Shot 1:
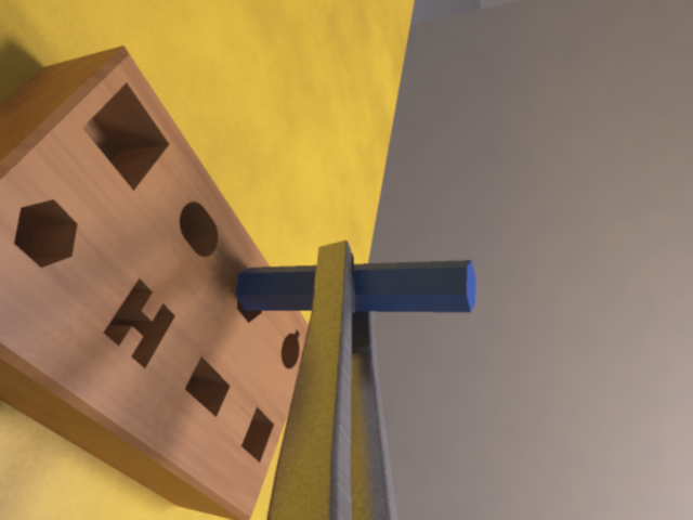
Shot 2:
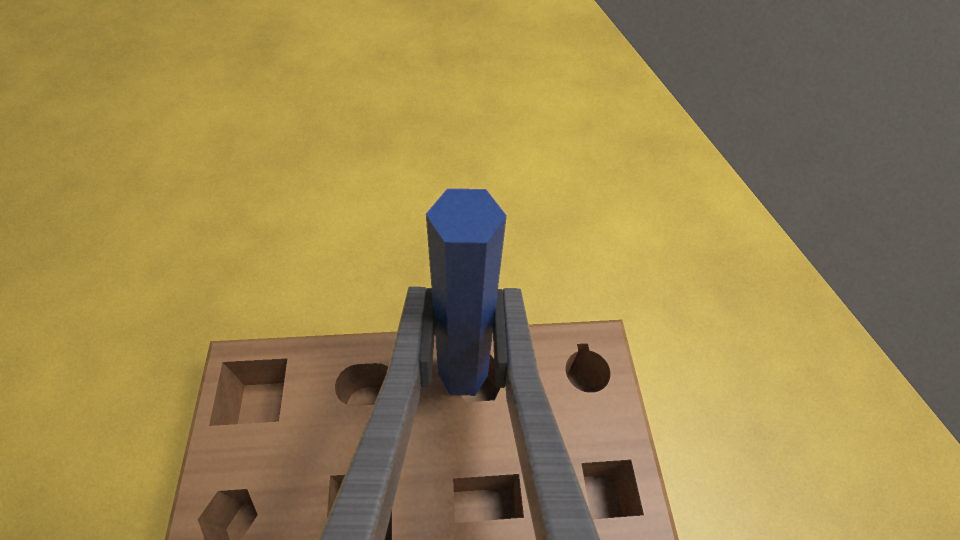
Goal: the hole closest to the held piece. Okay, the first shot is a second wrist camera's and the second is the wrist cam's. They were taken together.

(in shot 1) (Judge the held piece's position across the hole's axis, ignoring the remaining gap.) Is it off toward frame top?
Yes
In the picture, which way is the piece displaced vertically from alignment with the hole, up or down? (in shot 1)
Up
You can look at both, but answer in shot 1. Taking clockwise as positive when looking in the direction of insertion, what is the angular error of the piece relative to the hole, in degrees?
4°
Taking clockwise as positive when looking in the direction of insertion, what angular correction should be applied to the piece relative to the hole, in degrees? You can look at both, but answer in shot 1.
-4°
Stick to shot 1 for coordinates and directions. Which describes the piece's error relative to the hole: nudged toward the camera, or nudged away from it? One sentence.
It's nudged toward the camera.
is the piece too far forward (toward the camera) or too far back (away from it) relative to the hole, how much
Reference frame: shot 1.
too far forward, 3.6 mm
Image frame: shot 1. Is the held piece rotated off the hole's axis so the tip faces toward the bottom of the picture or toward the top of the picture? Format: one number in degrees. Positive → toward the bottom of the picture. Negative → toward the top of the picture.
1
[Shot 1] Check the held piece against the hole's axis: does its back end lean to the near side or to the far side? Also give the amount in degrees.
1° to the far side
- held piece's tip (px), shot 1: x=248, y=288
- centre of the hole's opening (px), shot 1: x=251, y=298
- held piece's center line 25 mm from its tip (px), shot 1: x=308, y=287
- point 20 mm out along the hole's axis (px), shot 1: x=297, y=299
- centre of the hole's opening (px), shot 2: x=478, y=377
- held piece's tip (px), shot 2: x=463, y=374
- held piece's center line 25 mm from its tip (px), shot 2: x=463, y=340
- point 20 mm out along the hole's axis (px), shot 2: x=480, y=352
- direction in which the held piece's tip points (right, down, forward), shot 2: [-0.03, 0.57, 0.82]
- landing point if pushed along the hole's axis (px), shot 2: x=462, y=376
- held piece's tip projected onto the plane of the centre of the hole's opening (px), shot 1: x=245, y=288
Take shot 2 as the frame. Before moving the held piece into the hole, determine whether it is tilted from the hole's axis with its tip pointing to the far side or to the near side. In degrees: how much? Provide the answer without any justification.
1° to the near side
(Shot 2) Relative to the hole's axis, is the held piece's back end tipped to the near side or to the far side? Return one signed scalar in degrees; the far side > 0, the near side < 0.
1
